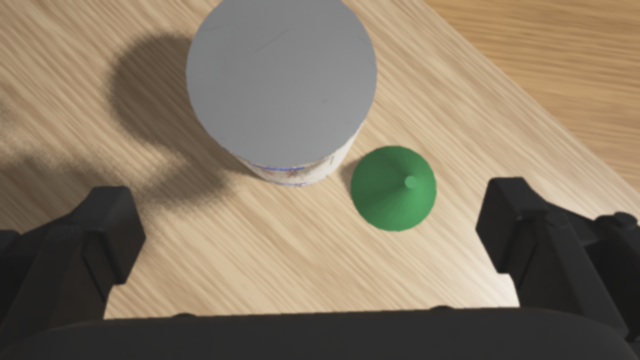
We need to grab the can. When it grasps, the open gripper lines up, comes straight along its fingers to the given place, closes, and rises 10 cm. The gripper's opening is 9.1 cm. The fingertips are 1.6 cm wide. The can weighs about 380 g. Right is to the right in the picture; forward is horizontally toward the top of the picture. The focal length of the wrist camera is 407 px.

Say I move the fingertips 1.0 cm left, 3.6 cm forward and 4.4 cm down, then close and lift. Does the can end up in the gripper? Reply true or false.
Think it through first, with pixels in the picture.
Open fingertips: (165, 118) and (404, 113)
Their height above the table: 11.0 cm
Way in: clear.
The fingers overlap it by 0.6 cm from their tips.
They meet a corner or a slope.
That's too steep for friction to hold.
Answer: false

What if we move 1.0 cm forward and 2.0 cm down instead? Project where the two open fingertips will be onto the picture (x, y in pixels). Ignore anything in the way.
(167, 181) and (453, 175)

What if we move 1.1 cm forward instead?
(141, 172) and (479, 165)

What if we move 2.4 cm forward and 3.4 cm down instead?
(182, 145) and (439, 140)

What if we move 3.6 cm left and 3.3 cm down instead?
(72, 214) and (338, 207)
